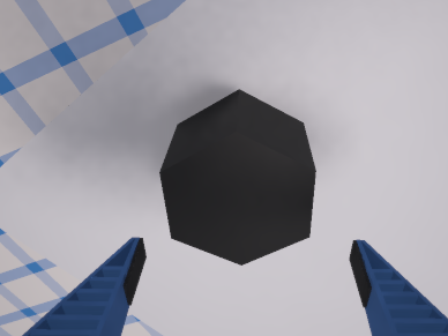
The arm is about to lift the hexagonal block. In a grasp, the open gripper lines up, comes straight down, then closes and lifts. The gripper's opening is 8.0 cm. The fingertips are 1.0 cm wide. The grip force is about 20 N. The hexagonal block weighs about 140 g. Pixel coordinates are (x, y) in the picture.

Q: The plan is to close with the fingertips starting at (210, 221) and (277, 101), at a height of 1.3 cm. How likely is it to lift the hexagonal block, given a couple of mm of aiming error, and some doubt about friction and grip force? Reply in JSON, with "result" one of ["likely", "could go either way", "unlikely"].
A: {"result": "likely"}
